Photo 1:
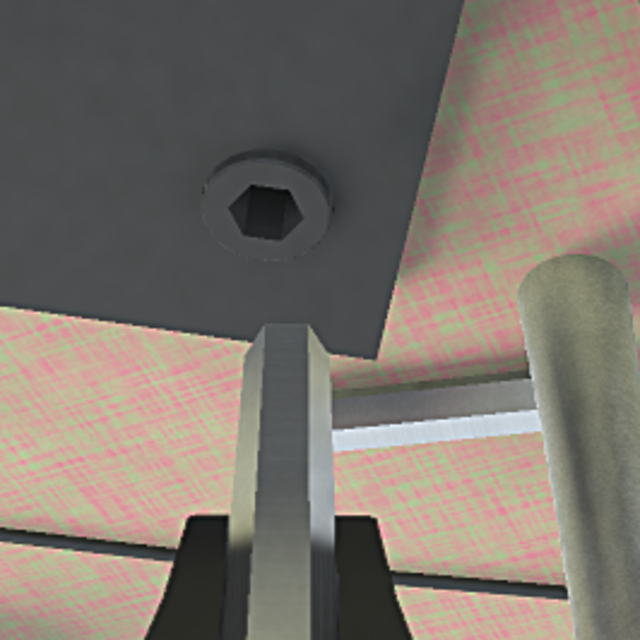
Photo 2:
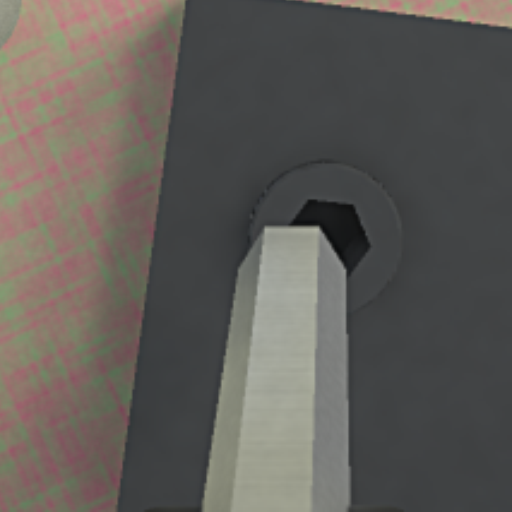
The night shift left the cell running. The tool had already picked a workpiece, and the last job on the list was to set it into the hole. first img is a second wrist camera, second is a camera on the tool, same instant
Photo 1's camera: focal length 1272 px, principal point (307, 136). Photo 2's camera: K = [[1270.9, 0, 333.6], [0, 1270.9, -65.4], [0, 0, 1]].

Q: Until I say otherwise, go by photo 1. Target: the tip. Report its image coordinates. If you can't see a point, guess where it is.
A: (286, 353)
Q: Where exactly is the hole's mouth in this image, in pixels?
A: (266, 213)
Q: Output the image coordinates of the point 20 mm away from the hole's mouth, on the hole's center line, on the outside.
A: (250, 323)
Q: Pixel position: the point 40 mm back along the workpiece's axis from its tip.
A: (281, 593)
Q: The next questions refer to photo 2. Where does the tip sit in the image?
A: (292, 266)
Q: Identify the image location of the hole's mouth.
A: (326, 241)
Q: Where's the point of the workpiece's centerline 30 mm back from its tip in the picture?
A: (277, 481)
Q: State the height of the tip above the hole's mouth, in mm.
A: 22 mm
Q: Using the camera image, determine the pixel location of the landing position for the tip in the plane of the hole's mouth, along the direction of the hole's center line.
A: (285, 221)
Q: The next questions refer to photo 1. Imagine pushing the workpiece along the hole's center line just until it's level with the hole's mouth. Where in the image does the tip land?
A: (300, 228)
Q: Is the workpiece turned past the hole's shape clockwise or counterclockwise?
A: counterclockwise
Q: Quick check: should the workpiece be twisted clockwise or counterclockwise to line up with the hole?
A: clockwise
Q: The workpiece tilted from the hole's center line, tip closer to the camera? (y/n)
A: no
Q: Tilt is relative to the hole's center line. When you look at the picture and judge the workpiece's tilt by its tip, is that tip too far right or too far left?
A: The tip is too far left.
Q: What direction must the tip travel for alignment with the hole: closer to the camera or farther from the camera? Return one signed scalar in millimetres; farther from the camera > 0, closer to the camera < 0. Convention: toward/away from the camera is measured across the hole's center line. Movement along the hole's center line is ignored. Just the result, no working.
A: -2
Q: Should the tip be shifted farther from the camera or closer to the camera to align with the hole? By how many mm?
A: closer, 2 mm
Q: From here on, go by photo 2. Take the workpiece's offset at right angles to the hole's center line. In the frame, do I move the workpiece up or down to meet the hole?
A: down
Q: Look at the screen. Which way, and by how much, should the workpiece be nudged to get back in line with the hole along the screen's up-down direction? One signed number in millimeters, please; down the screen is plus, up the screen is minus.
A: +2 mm
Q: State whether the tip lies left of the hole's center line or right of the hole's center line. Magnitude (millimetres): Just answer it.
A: left, 4 mm
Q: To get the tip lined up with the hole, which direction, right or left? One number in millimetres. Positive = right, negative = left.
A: 4
